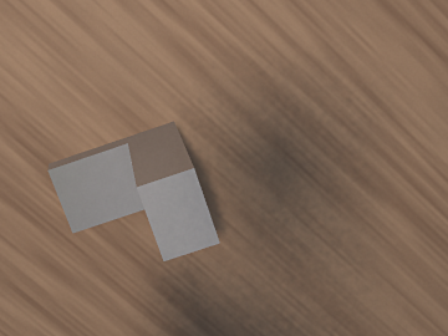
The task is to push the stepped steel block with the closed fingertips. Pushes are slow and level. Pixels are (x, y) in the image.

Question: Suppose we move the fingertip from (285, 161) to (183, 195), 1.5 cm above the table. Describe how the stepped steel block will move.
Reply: It slides, and turns clockwise by about 30° (seen from above).

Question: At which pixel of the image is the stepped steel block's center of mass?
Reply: (154, 185)

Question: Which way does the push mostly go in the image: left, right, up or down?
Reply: left
